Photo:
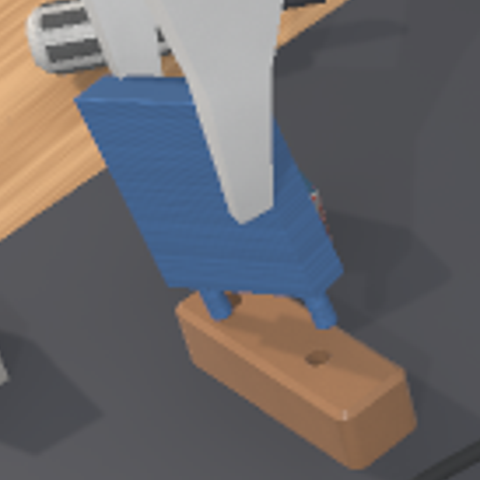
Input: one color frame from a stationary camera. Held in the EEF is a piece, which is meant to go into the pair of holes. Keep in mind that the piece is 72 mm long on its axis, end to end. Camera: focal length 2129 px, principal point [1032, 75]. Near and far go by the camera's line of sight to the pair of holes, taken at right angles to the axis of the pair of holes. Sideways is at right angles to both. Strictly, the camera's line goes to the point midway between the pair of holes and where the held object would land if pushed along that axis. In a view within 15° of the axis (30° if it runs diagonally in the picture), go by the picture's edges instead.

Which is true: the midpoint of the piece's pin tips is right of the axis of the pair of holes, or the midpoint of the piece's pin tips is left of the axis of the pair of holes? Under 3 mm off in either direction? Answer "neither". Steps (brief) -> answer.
Bottom at [274, 319], pair of holes at [273, 327]
Gap along the axis ≈ 5.0 mm
Pushed straight in, it lands at [278, 333]
Its miss has a component of 3.5 px right
Scale that way ≈ 4.06 px/mm
Offset = 3.5 / 4.06 = 0.9 mm
=> neither
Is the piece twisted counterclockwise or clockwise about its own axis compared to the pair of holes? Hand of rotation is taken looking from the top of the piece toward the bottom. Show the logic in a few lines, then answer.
Across its bottom, its midline runs from [268, 326] to [281, 313]
Matched to the pair of holes, that would run from [266, 325] to [283, 313]
So it's rolled about 15° counterclockwise
=> counterclockwise
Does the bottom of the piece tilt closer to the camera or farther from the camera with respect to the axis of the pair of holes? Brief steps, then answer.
Bottom at [274, 319]
50 mm back along its center line: [199, 162]
If it were straight, that would be at [232, 175]
The difference has a component of 26.1 px farther from the camera
At about 2.48 px/mm, that's 26.1 / 2.48 = 10.5 mm
Its top leans asin(10.5 / 50) = 12° that way, so its bottom points closer to the camera
=> closer
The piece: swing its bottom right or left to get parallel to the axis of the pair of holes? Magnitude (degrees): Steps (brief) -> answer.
Bottom at [274, 319]
50 mm back along its center line: [199, 162]
If it were straight, that would be at [232, 175]
The difference has a component of 28.0 px left
At about 4.31 px/mm, that's 28.0 / 4.31 = 6.5 mm
Its top leans asin(6.5 / 50) = 7° that way, so its bottom points right
=> left, 7 deg
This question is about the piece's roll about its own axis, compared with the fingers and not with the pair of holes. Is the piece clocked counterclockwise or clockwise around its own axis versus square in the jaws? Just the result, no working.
counterclockwise
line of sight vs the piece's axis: 61 deg
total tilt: 14 deg
